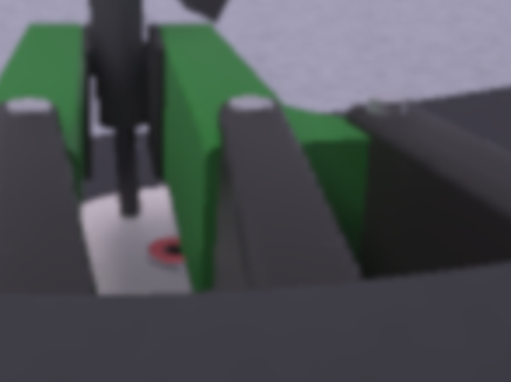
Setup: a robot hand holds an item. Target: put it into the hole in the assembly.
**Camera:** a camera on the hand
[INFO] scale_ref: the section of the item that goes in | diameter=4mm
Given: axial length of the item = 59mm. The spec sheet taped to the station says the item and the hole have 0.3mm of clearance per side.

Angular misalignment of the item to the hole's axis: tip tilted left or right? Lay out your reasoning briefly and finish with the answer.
Tip at (130, 216)
30 mm back along its center line: (119, 54)
If it were straight, that would be at (138, 55)
The difference has a component of 19.2 px left
At about 6.03 px/mm, that's 19.2 / 6.03 = 3.2 mm
Its tail end leans asin(3.2 / 30) = 6° that way, so its tip points right
=> Right
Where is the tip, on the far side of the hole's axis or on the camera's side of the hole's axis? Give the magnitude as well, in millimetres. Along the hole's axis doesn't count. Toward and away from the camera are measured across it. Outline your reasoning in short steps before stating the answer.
Tip at (130, 216), hole at (175, 249)
Gap along the axis ≈ 5.6 mm
Pushed straight in, it lands at (128, 243)
Its miss has a component of 3.6 px away from the camera
Scale that way ≈ 2.69 px/mm
Offset = 3.6 / 2.69 = 1.3 mm
=> Far side, 1.3 mm
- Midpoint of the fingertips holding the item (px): (119, 83)
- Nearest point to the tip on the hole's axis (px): (177, 222)
